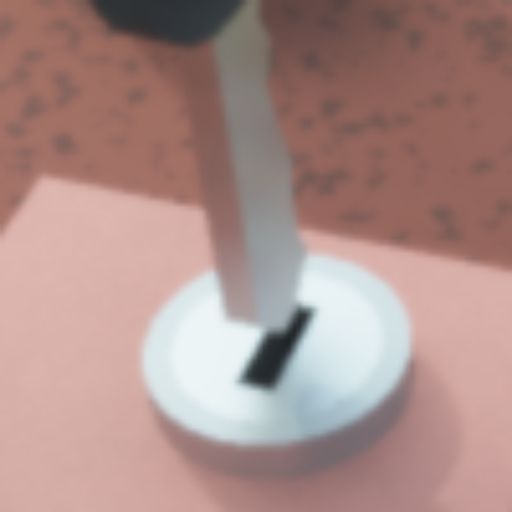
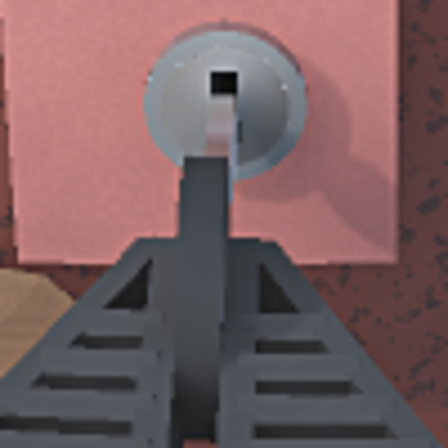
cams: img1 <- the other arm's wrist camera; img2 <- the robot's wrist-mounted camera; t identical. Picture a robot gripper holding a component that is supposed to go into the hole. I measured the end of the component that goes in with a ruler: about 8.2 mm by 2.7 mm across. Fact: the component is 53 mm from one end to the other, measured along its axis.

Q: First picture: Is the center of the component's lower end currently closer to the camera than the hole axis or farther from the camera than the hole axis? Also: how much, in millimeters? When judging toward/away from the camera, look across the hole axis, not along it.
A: 0.1 mm closer
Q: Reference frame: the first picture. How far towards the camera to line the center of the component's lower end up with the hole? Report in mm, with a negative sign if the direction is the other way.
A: -0.1
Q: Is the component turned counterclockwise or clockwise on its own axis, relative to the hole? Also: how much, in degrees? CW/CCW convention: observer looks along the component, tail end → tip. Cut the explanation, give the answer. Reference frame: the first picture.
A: 1° clockwise
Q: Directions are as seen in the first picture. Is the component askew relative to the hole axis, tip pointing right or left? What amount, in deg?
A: 1° right
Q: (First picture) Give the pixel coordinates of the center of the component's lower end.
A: (272, 314)
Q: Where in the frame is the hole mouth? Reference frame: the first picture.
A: (277, 345)
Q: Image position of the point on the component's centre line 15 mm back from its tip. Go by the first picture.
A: (246, 152)
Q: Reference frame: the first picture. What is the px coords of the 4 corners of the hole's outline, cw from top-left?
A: (281, 299), (320, 307), (273, 393), (232, 385)
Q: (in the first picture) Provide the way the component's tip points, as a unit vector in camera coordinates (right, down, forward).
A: [0.00, 0.75, 0.67]
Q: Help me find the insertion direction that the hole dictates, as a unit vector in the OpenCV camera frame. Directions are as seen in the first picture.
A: [0.00, 0.76, 0.65]
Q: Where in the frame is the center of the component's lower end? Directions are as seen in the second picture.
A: (223, 118)
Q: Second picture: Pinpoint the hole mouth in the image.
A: (224, 107)
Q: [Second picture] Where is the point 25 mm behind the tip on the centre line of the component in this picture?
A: (213, 218)
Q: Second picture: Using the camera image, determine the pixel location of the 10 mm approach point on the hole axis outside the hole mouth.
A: (221, 141)
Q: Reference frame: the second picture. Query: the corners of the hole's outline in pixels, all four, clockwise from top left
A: (210, 72), (237, 71), (239, 142), (212, 142)
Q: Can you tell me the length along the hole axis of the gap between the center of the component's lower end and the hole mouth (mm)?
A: 3.1
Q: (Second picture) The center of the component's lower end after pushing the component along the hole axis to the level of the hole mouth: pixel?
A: (224, 108)
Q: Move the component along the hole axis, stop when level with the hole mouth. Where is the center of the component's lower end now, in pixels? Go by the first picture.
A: (276, 346)
